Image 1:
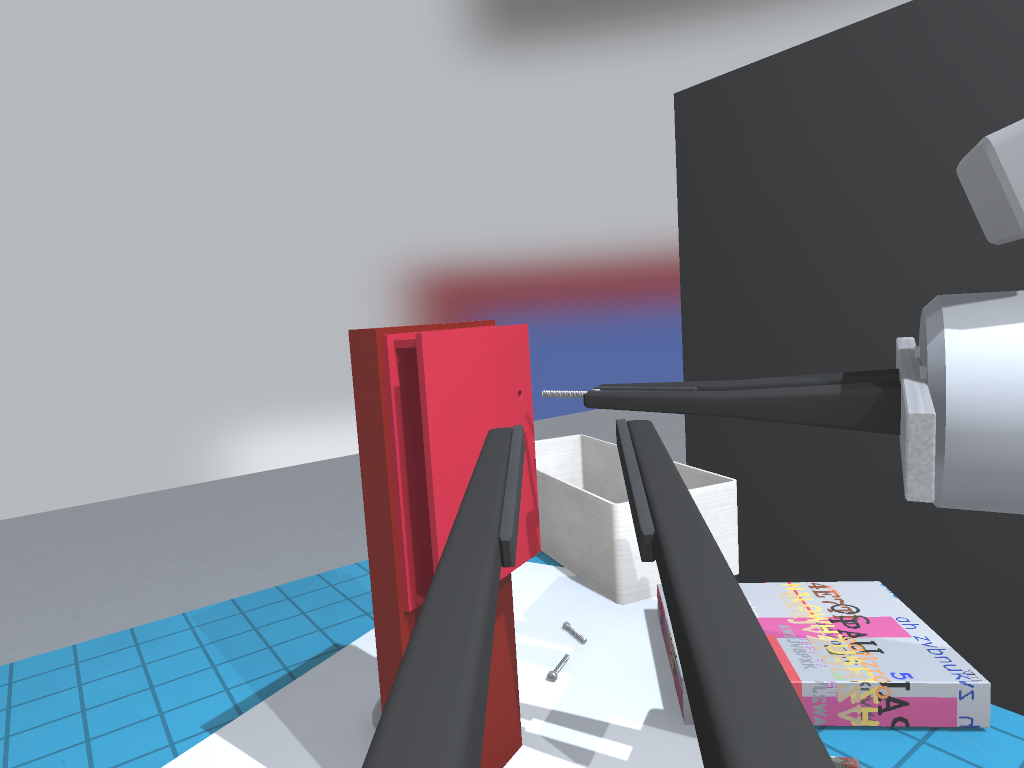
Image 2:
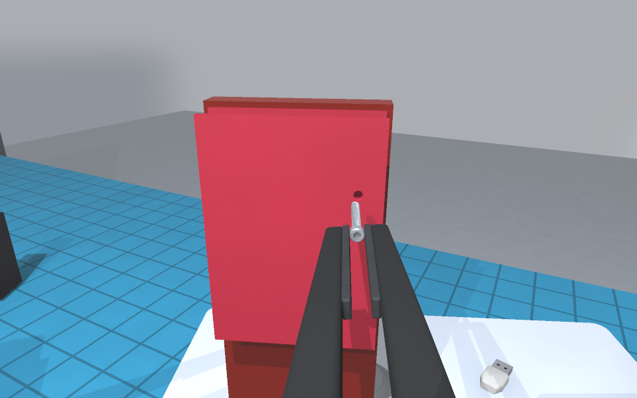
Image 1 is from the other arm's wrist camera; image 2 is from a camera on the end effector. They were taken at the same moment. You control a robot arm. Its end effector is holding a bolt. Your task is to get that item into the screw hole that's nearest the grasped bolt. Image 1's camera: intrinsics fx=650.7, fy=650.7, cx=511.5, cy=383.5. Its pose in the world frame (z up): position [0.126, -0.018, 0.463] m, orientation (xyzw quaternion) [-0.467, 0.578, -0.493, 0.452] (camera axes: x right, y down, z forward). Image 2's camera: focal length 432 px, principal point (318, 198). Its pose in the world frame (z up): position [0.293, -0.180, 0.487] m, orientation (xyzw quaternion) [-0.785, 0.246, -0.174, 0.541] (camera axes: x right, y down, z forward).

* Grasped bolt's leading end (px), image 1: (543, 393)
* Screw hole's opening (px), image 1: (520, 394)
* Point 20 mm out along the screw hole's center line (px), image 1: (562, 395)
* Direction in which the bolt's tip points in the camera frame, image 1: [-0.87, 0.00, 0.49]
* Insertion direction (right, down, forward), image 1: [-0.85, 0.00, 0.52]
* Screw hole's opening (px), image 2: (358, 195)
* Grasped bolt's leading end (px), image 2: (355, 205)
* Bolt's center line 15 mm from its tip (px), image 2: (356, 222)
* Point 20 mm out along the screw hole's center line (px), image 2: (357, 215)
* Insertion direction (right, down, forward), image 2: [0.09, -0.35, 0.93]
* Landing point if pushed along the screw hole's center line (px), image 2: (355, 194)
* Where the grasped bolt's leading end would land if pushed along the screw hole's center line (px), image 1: (518, 393)
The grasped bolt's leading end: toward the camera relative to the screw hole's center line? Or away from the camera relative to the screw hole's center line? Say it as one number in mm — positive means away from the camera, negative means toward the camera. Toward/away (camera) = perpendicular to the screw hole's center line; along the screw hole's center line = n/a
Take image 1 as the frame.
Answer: -1.1
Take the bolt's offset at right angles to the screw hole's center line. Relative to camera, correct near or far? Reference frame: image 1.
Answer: Far
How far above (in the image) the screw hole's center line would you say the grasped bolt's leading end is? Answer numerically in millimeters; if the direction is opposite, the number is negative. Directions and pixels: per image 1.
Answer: +0.4
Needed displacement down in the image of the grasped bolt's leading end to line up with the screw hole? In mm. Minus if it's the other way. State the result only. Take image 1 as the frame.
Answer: +0.4
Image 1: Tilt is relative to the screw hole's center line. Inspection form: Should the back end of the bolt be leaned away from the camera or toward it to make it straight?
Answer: The back end should be leaned 2° toward the camera.
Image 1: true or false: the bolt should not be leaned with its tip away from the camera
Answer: false
